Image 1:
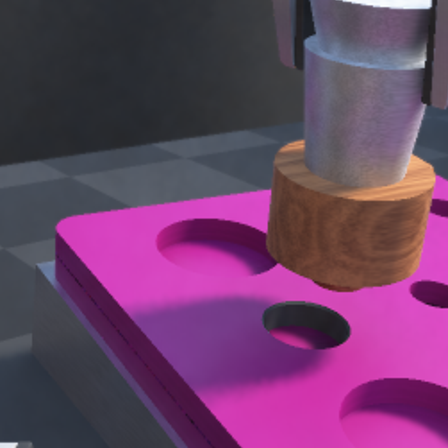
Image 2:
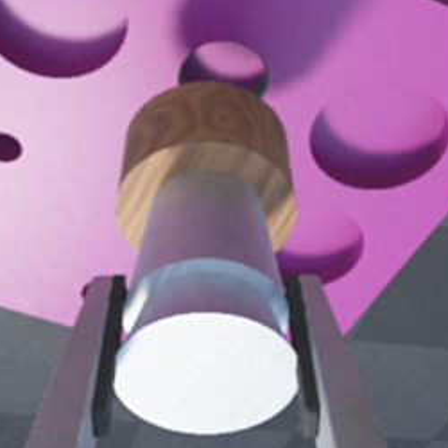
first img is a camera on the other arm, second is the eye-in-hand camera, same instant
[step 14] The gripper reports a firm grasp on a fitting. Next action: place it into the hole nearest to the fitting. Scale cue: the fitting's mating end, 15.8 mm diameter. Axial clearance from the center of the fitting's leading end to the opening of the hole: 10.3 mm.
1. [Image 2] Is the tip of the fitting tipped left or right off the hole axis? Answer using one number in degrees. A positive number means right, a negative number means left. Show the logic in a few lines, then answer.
Tip at [206, 129]
50 mm back along its center line: [206, 348]
If it were straight, that would be at [195, 355]
The difference has a component of 10.2 px right
At about 7.34 px/mm, that's 10.2 / 7.34 = 1.4 mm
Its back end leans asin(1.4 / 50) = 2° that way, so its tip points left
So: -2

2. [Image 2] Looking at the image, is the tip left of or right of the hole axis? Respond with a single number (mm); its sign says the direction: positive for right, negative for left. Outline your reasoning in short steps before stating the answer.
Tip at [206, 129], hole at [223, 79]
Gap along the axis ≈ 10.3 mm
Pushed straight in, it lands at [207, 96]
Its miss has a component of 15.2 px left
Scale that way ≈ 5.14 px/mm
Offset = 15.2 / 5.14 = 3.0 mm
So: -3.0

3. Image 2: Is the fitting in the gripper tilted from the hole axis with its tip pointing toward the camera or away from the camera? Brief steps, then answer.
Tip at [206, 129]
50 mm back along its center line: [206, 348]
If it were straight, that would be at [195, 355]
The difference has a component of 7.3 px toward the camera
At about 4.58 px/mm, that's 7.3 / 4.58 = 1.6 mm
Its back end leans asin(1.6 / 50) = 2° that way, so its tip points away from the camera
So: away

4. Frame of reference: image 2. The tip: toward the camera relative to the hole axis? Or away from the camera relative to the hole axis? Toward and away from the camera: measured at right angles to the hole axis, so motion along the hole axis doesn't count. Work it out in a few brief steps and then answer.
Image 2: tip at [206, 129], hole at [223, 79]
Image 1: tip at [338, 277], hole at [306, 324]
Let g be the gap along the axis, d the offset away from image 2's camera, and s the offset to the right in image 2
s ≈ -2.9 mm
In image 2 it looks 9.2 mm out along the axis: 0.57 g + 0.82 d + 0.01 s = 9.2
In image 1 it looks 10.0 mm out along the axis: 0.86 g + 0.45 d + 0.24 s = 10.0
Solving: g = 10.3 mm, d = 4.1 mm
So: away

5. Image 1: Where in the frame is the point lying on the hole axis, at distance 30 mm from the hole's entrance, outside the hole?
[331, 184]

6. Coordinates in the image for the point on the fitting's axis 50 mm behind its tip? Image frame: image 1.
[376, 18]

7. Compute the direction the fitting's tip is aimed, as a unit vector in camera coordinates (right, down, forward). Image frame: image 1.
[-0.08, 0.88, 0.46]

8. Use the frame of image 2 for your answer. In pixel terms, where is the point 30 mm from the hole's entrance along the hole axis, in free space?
[221, 184]

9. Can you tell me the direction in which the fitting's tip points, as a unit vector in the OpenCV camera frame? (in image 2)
[0.00, -0.57, 0.82]

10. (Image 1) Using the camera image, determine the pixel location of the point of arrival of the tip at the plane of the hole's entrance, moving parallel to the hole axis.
[329, 322]

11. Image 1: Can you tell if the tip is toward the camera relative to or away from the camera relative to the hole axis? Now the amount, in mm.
away, 2.4 mm

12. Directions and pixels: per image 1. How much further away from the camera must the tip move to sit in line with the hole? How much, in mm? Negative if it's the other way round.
-2.4

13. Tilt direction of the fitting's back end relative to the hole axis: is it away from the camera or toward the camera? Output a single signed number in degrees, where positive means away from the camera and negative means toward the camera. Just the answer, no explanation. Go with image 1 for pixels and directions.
-1
